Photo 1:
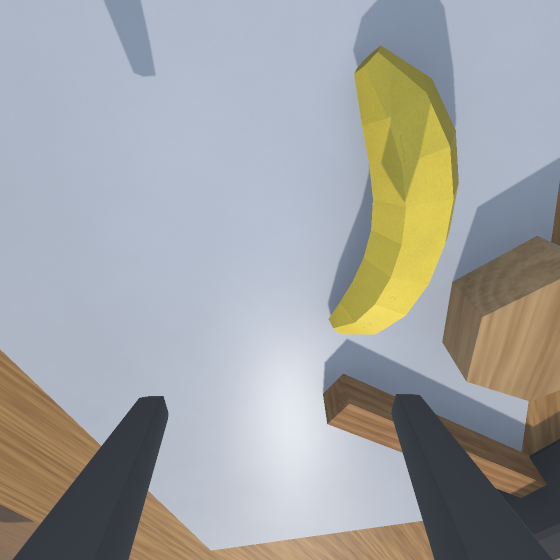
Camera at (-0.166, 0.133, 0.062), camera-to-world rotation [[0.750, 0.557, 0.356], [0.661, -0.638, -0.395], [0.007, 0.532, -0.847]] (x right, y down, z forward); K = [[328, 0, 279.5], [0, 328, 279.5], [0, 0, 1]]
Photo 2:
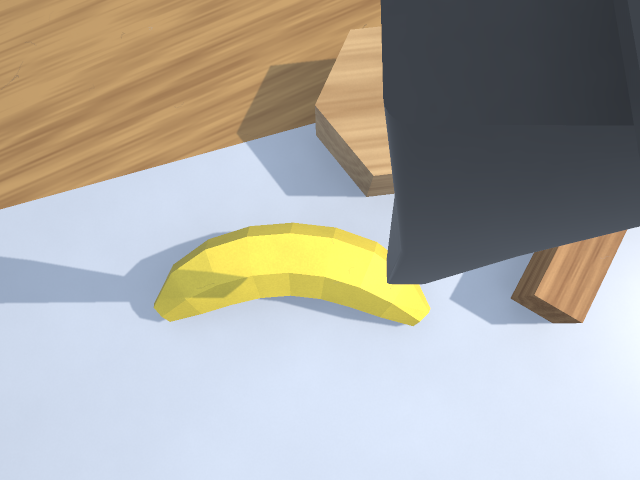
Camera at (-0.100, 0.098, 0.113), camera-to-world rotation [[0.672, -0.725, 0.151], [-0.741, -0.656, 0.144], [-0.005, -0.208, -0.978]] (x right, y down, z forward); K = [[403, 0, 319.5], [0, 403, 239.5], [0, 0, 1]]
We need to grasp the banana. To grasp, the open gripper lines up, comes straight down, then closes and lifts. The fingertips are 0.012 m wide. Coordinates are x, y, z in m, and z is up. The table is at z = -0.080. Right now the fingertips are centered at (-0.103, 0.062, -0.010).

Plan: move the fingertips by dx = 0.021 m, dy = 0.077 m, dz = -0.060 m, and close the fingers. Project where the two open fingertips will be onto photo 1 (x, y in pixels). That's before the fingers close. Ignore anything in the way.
(346, 216) and (527, 215)

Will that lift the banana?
Yes

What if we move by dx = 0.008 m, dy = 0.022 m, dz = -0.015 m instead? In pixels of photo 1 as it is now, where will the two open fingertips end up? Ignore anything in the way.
(228, 348) and (442, 346)
